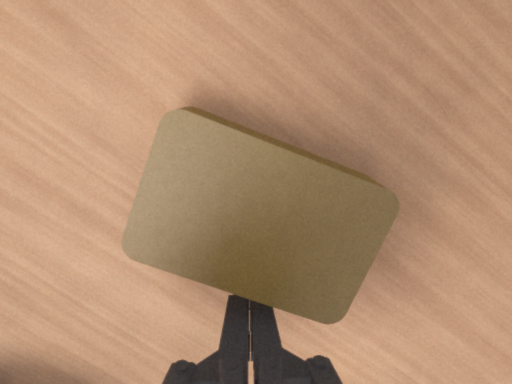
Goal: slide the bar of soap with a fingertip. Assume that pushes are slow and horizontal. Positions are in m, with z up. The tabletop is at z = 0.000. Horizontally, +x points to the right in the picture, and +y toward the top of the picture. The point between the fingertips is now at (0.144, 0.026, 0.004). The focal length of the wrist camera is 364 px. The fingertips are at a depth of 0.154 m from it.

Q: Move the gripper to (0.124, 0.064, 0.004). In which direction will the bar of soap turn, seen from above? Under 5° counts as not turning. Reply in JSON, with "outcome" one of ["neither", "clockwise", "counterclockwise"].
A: {"outcome": "clockwise"}
